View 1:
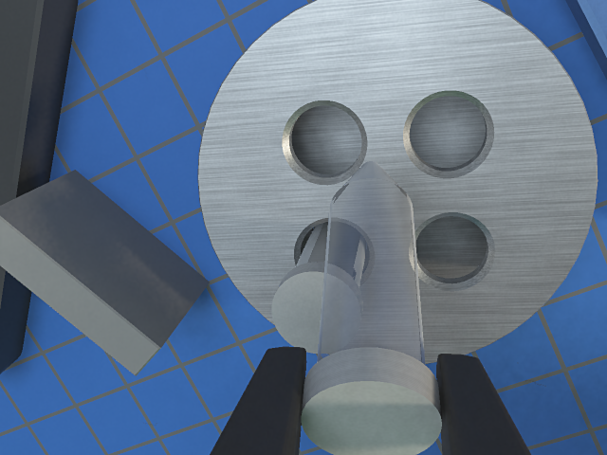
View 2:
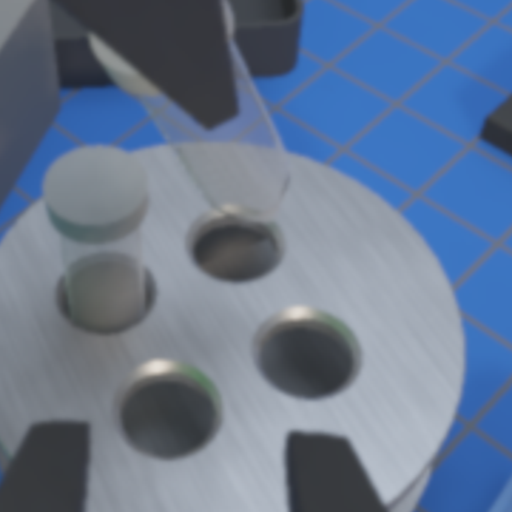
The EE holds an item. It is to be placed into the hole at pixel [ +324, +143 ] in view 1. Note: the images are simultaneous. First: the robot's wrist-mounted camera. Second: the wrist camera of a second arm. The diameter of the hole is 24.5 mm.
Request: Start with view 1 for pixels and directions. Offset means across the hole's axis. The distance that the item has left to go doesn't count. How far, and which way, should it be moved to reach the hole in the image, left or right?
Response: 17.3 mm left
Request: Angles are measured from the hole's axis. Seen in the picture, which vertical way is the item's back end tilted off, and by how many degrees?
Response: Down, 21°
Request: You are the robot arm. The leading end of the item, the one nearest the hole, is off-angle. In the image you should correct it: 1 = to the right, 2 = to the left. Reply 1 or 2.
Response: 1
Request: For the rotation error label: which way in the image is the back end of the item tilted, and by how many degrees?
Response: Right, 4°
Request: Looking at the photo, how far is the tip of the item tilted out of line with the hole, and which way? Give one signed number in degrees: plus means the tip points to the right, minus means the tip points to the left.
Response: -4°
